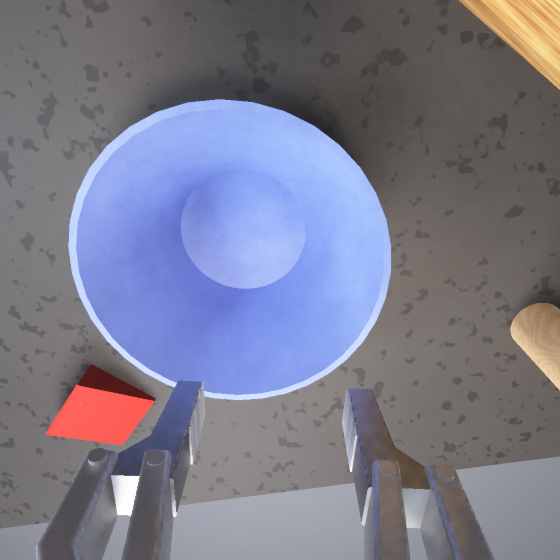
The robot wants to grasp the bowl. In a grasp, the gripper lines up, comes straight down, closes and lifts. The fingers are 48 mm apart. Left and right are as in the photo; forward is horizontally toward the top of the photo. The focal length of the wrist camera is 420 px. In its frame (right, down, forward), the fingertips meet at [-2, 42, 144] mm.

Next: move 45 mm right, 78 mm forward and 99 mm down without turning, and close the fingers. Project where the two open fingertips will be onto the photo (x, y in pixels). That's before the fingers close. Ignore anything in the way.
[323, 133] and [423, 138]

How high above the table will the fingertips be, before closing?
38 mm

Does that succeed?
No
